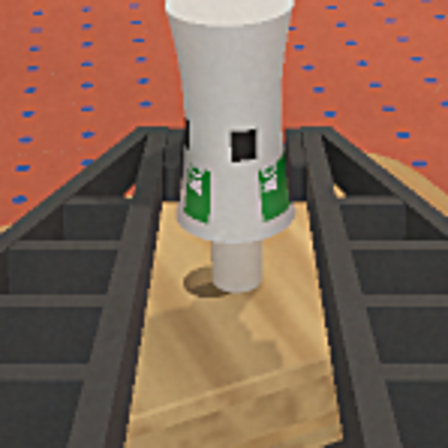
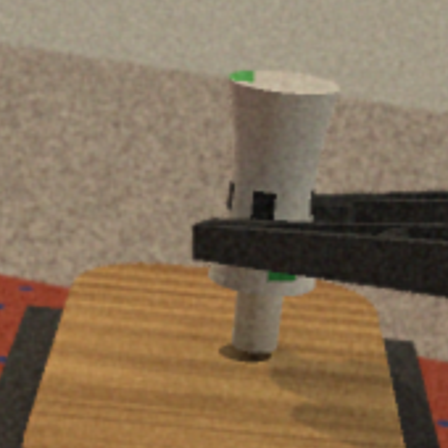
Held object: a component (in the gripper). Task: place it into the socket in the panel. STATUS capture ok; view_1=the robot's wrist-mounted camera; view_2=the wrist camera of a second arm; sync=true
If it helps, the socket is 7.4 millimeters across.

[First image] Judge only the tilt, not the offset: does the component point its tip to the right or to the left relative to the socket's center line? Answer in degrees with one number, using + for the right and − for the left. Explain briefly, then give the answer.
Tip at (237, 278)
30 mm back along its center line: (231, 62)
If it were straight, that would be at (228, 61)
The difference has a component of 2.7 px to the right
At about 8.4 px/mm, that's 2.7 / 8.4 = 0.3 mm
Its back end leans asin(0.3 / 30) = 1° that way, so its tip points to the left
So: -1
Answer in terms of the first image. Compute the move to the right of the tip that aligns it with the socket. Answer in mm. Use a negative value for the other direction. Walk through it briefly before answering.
Tip at (237, 278), socket at (211, 281)
Gap along the axis ≈ 0.2 mm
Pushed straight in, it lands at (237, 280)
Its miss has a component of 25.9 px to the right
Scale that way ≈ 7.84 px/mm
Offset = 25.9 / 7.84 = 3.3 mm
So: -3.3
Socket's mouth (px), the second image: (244, 353)
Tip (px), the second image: (253, 345)
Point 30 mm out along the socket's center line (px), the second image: (267, 143)
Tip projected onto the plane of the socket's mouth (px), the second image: (253, 346)
